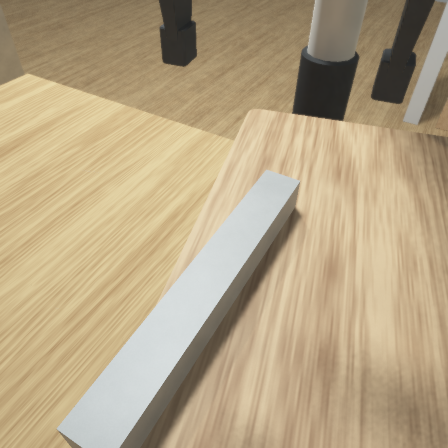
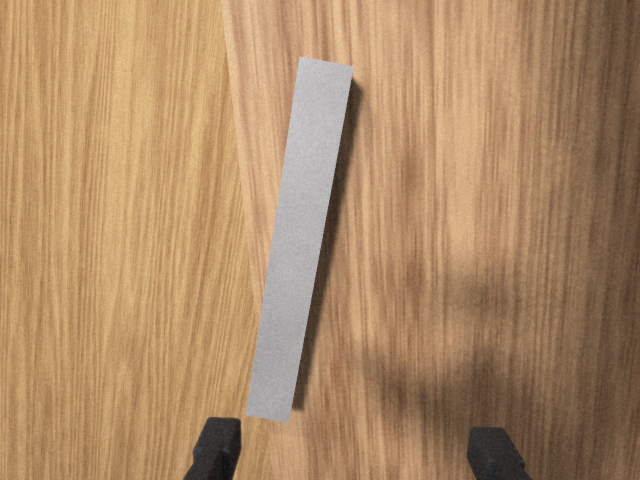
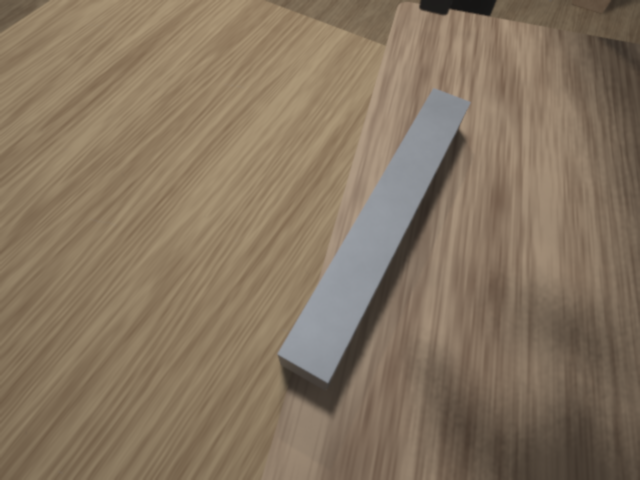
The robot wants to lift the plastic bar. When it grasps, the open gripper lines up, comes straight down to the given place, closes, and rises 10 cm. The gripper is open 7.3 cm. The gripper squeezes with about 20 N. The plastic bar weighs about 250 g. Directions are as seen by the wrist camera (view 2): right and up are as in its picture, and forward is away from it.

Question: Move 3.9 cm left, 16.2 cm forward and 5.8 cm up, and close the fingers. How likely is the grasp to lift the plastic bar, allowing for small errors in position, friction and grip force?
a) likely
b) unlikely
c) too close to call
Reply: a

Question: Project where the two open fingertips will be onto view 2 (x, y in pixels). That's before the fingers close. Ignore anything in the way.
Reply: (232, 247) and (331, 249)
